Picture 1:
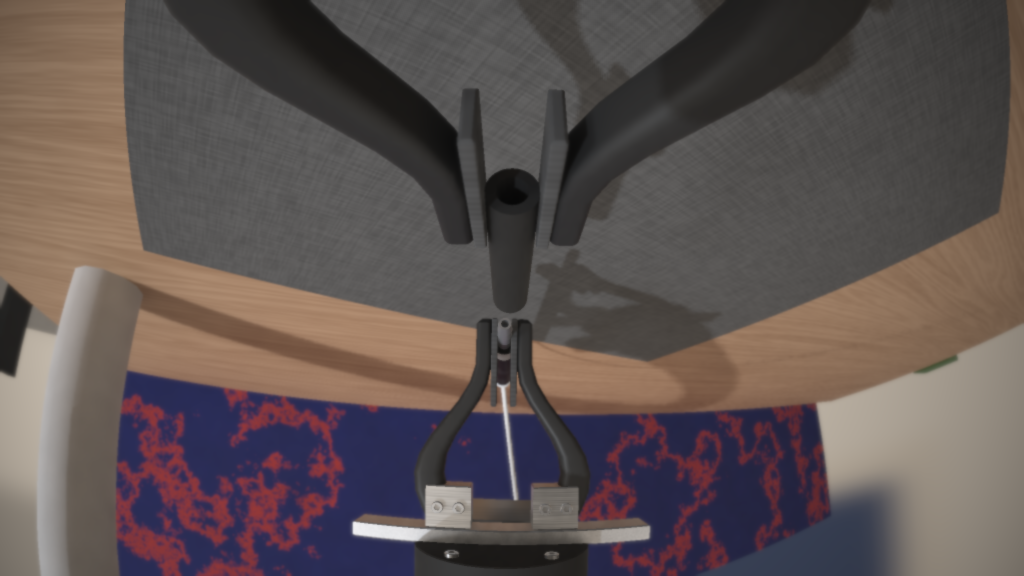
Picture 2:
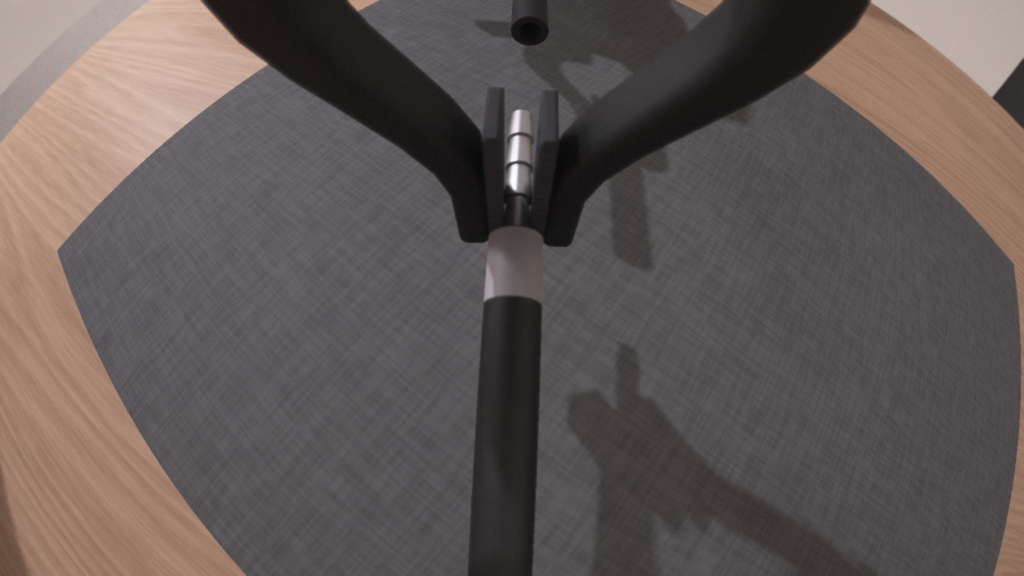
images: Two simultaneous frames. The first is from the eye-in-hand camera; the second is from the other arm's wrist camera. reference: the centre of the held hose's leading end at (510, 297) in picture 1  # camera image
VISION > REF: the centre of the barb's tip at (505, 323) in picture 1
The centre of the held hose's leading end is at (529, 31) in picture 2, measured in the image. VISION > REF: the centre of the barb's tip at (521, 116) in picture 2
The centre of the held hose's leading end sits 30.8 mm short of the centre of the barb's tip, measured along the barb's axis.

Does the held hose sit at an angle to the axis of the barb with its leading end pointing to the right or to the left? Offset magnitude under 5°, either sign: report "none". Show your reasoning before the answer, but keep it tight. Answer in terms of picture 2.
Leading end at (529, 31)
10 mm back along its center line: (529, 12)
If it were straight, that would be at (530, 11)
The difference has a component of 0.6 px to the left
At about 3.71 px/mm, that's 0.6 / 3.71 = 0.2 mm
Its back end leans asin(0.2 / 10) = 1° that way, so its leading end points to the right
So: none
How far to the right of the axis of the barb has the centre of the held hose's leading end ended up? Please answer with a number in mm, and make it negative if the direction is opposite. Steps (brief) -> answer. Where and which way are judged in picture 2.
Leading end at (529, 31), barb at (521, 116)
Gap along the axis ≈ 30.8 mm
Pushed straight on, it lands at (526, 114)
Its miss has a component of 5.2 px to the right
Scale that way ≈ 4.72 px/mm
Offset = 5.2 / 4.72 = 1.1 mm
So: 1.1
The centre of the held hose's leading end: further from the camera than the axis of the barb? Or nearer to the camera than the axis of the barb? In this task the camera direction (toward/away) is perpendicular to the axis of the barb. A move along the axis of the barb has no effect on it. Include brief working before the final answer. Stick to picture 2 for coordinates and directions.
Picture 2: leading end at (529, 31), barb at (521, 116)
Picture 1: leading end at (510, 297), barb at (505, 323)
Let g be the gap along the axis, d the offset away from picture 2's camera, and s the offset to the right in picture 2
s ≈ 1.1 mm
In picture 2 it looks 22.7 mm out along the axis: 0.72 g - 0.69 d + 0.01 s = 22.7
In picture 1 it looks 7.5 mm out along the axis: 0.27 g + 0.96 d + 0.02 s = 7.5
Solving: g = 30.7 mm, d = -0.8 mm
So: nearer
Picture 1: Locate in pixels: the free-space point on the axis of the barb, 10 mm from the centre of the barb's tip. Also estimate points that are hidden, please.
(505, 315)
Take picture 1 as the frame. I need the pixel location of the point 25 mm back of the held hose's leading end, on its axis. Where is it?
(510, 260)
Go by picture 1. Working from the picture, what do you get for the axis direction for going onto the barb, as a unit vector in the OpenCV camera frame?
[-0.03, 0.34, 0.94]
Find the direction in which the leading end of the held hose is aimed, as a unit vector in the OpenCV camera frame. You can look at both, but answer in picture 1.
[-0.01, 0.36, 0.93]
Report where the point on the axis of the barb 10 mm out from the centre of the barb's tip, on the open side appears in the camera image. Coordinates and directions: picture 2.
(523, 85)
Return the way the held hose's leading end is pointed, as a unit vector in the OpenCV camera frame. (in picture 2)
[-0.03, 0.92, -0.39]
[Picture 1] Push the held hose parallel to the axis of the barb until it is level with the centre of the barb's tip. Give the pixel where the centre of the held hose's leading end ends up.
(508, 325)
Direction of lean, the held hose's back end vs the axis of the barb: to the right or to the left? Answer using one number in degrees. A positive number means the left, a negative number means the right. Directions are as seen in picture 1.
1
